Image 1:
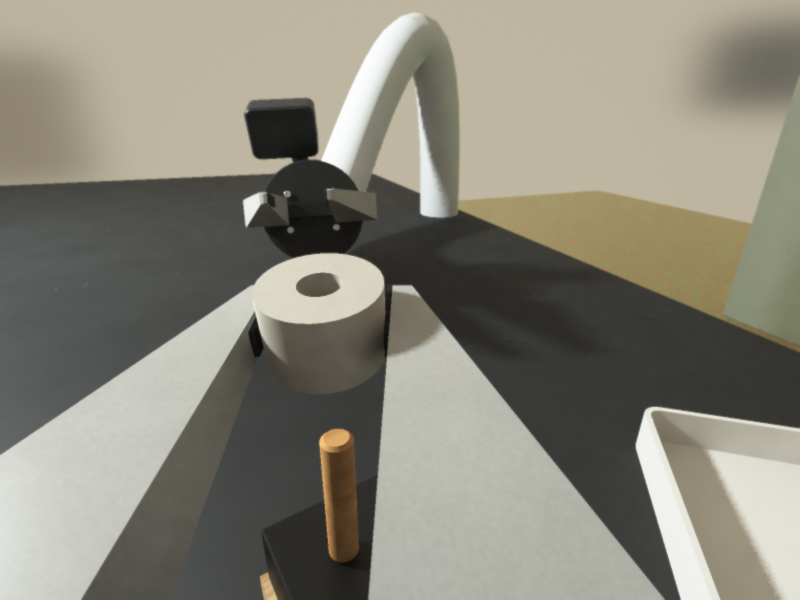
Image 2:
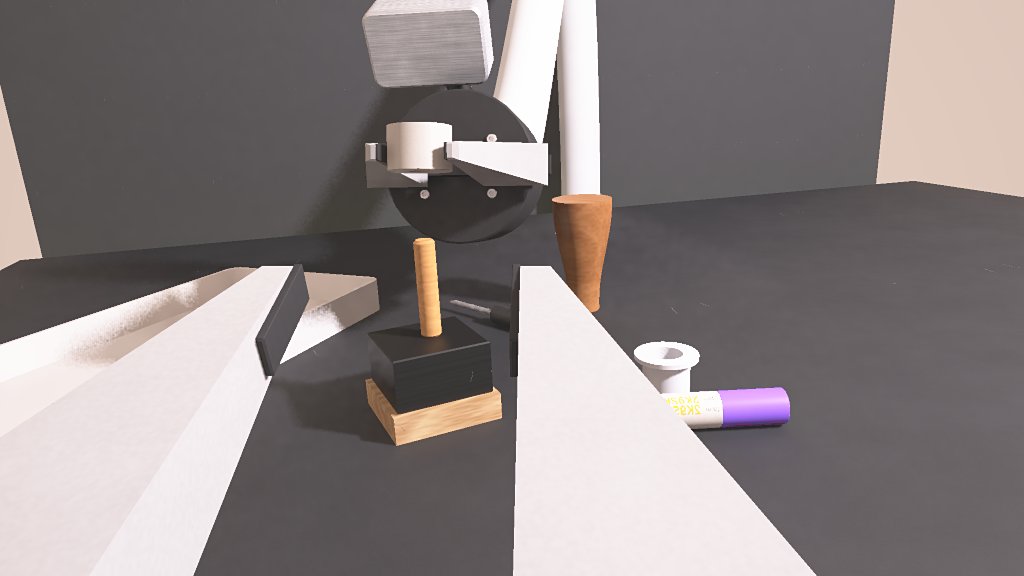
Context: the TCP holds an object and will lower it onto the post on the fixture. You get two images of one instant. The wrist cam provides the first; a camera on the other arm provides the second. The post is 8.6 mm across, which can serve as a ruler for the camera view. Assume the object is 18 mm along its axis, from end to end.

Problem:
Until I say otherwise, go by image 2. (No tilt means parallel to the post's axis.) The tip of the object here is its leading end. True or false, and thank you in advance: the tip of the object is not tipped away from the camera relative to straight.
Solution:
True
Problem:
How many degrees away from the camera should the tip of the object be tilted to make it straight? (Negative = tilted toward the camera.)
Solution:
10°
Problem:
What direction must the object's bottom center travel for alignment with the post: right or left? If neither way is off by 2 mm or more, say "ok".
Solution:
ok
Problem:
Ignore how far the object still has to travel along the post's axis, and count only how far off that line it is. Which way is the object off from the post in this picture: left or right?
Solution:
right
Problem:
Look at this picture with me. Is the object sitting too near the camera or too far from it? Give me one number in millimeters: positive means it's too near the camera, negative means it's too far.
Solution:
-4 mm
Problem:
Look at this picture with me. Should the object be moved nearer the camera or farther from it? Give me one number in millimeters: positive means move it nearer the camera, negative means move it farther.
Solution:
+4 mm
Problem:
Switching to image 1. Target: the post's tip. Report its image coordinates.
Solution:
(336, 437)
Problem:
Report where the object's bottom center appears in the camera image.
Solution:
(328, 352)
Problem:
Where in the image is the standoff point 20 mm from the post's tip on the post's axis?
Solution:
(331, 369)
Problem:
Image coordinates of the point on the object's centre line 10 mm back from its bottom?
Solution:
(323, 315)
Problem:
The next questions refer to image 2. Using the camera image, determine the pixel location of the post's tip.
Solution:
(423, 239)
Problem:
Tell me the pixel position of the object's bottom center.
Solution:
(420, 171)
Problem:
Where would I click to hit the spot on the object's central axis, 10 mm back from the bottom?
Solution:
(419, 146)
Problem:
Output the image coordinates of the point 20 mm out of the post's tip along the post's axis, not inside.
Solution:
(419, 190)
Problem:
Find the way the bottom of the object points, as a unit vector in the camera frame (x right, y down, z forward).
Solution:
[0.01, 1.00, 0.10]
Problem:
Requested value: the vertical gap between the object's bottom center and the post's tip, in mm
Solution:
27 mm
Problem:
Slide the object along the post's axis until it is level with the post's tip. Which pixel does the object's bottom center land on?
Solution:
(425, 237)
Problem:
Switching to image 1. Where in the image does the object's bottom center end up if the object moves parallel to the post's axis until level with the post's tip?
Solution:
(334, 448)
